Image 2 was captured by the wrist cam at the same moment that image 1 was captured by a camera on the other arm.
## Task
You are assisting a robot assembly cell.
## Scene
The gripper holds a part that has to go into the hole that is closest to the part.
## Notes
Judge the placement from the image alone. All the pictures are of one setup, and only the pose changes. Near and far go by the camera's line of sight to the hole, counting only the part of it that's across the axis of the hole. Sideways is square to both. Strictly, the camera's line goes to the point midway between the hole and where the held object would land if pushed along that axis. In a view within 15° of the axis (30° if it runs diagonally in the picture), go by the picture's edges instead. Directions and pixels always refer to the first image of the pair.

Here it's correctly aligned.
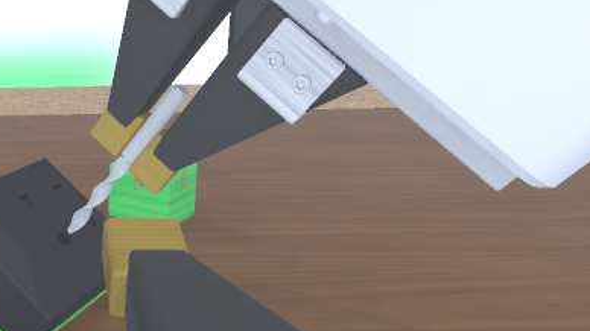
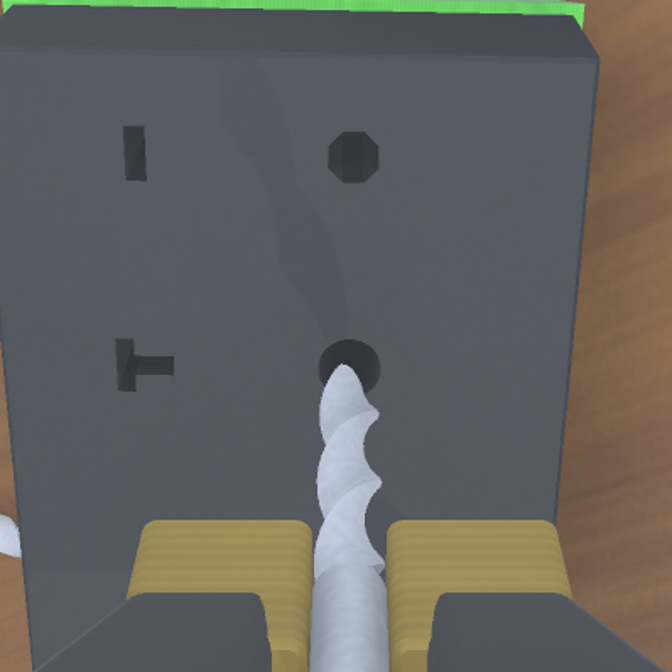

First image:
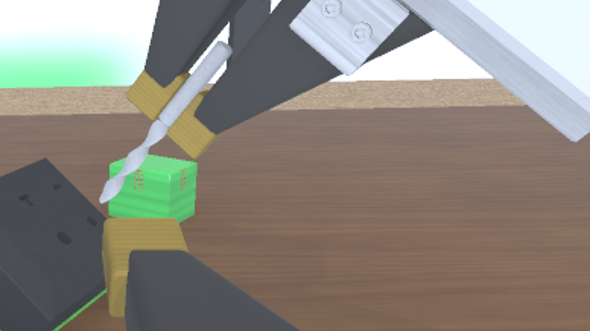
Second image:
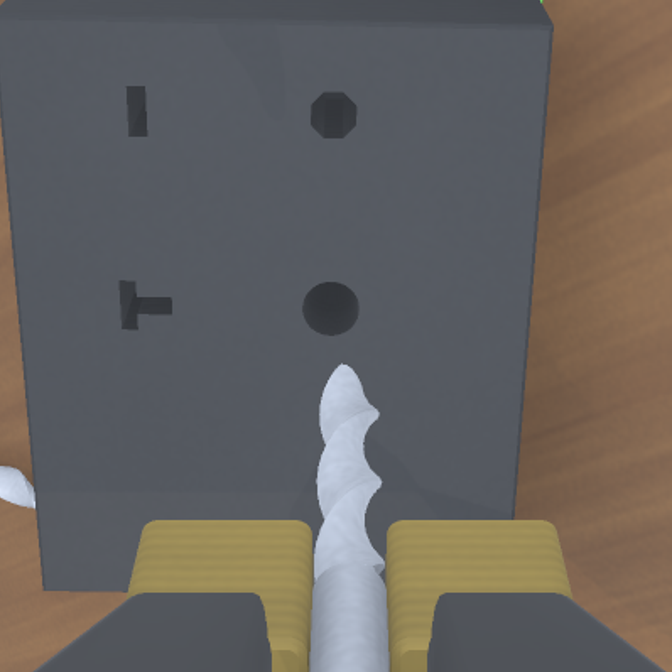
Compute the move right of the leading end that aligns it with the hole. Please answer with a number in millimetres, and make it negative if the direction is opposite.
-2
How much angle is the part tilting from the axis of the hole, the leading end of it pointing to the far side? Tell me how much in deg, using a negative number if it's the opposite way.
0
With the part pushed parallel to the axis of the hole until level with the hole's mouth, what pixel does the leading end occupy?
(69, 241)

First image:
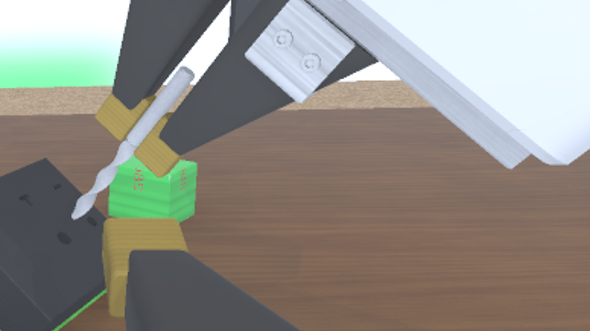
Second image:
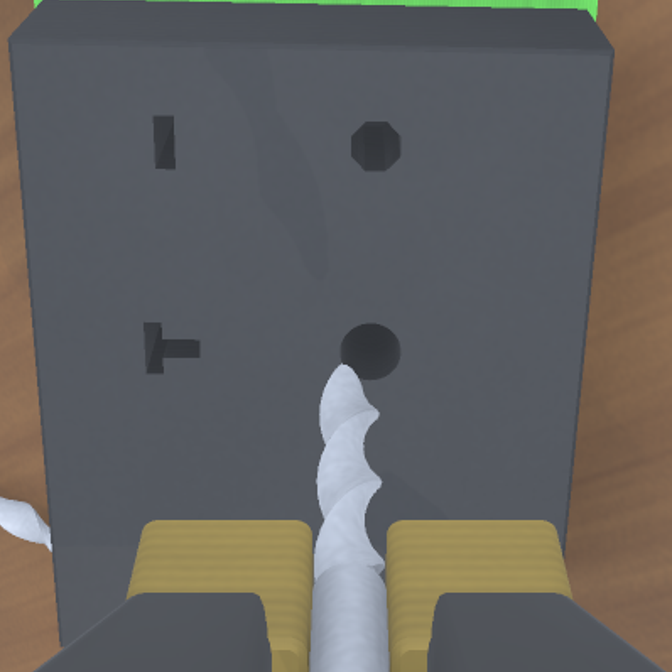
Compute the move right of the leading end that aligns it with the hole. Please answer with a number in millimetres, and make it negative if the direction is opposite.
2
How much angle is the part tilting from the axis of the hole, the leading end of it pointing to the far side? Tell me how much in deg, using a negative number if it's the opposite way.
0
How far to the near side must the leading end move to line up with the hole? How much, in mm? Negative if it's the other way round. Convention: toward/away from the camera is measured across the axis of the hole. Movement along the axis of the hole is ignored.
1
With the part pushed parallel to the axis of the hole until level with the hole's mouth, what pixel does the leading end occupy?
(60, 233)
